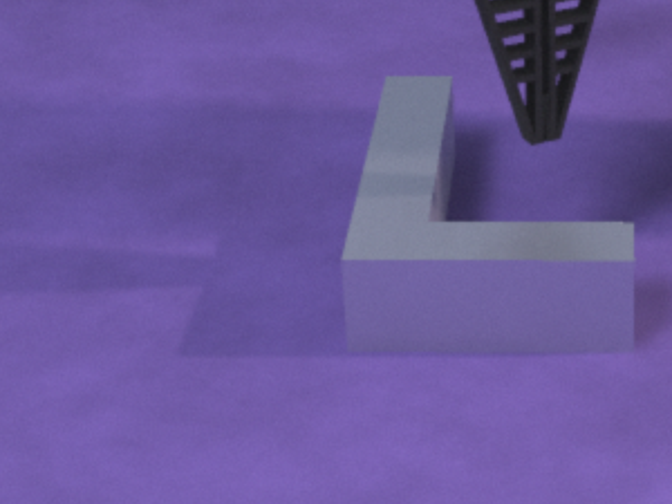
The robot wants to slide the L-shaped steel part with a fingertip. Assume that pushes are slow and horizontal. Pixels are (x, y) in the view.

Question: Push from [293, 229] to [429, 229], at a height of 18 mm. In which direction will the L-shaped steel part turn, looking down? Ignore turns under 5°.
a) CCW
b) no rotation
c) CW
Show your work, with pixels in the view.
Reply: In the view, it goes mostly right.
The center of mass is at [442, 228].
The push's line passes through the center of mass.
Pushing right, through the center of mass, slides it with almost no turn.
Answer: b
